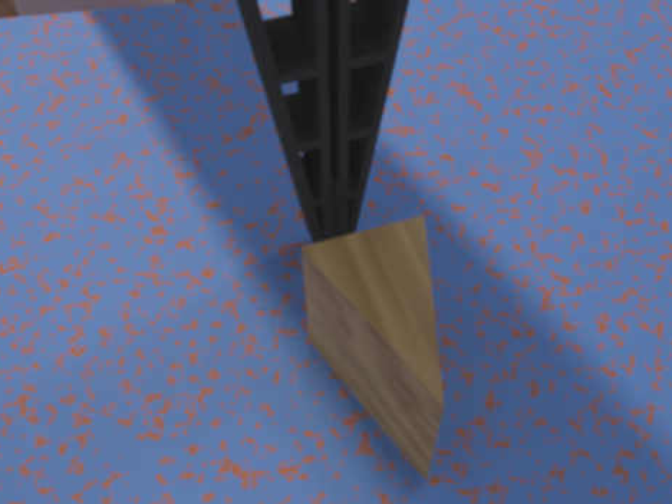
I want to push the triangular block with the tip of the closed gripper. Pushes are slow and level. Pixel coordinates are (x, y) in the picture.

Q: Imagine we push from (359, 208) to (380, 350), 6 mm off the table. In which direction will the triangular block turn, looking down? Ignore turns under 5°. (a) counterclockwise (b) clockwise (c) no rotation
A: c
